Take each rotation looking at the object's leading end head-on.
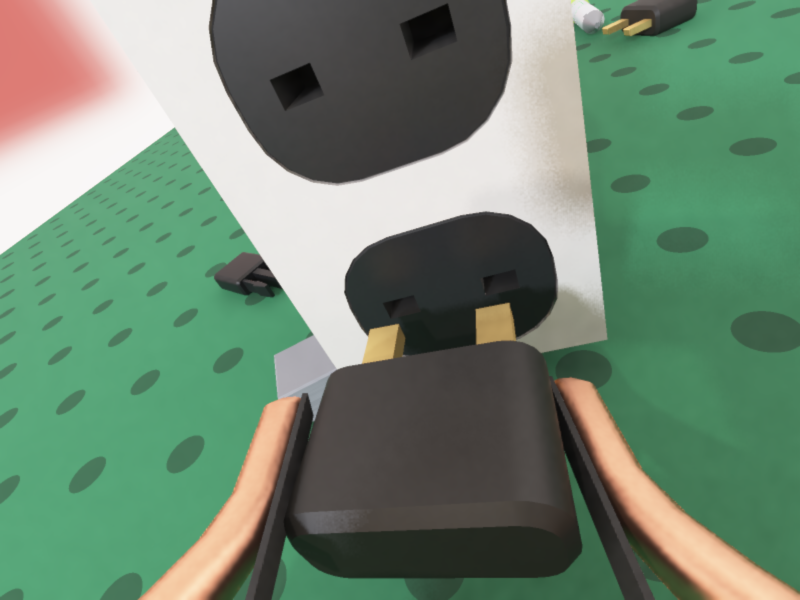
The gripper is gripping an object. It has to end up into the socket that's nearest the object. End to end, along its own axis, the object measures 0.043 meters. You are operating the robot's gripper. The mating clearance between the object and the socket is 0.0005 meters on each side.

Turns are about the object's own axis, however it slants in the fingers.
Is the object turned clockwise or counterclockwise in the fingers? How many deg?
Clockwise, 14.8 deg
